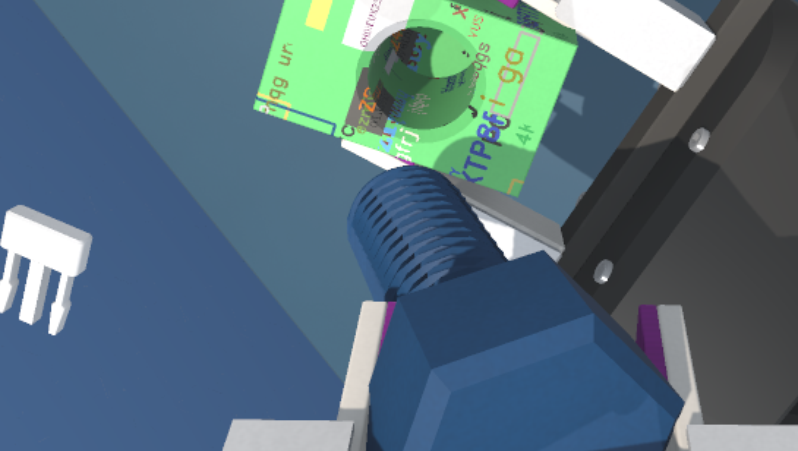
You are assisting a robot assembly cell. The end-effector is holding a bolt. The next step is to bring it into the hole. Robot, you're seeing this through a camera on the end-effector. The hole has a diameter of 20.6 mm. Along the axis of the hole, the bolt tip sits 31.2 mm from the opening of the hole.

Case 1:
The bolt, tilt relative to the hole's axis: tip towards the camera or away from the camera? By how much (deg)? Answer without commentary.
away, 6°
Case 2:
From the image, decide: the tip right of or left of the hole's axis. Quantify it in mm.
right, 3.9 mm
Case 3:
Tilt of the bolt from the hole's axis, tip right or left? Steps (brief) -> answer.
Tip at (405, 218)
50 mm back along its center line: (495, 381)
If it were straight, that would be at (359, 397)
The difference has a component of 127.2 px right
At about 8.21 px/mm, that's 127.2 / 8.21 = 15.5 mm
Its back end leans asin(15.5 / 50) = 18° that way, so its tip points left
Answer: left
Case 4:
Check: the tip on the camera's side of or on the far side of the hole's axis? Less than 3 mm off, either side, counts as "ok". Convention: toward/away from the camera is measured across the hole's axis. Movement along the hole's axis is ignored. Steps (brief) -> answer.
Tip at (405, 218), hole at (420, 82)
Gap along the axis ≈ 31.2 mm
Pushed straight in, it lands at (423, 148)
Its miss has a component of 62.9 px away from the camera
Scale that way ≈ 4.91 px/mm
Offset = 62.9 / 4.91 = 12.8 mm
Answer: far side
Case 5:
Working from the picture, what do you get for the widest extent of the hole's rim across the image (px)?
110 px
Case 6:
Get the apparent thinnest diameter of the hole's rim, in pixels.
102 px
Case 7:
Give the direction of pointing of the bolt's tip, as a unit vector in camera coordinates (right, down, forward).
[-0.34, -0.32, 0.88]
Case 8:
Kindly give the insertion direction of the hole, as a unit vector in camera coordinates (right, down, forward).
[-0.01, -0.35, 0.94]
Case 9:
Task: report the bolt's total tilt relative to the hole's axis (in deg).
19°
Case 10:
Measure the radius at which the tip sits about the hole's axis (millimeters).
13.4 mm
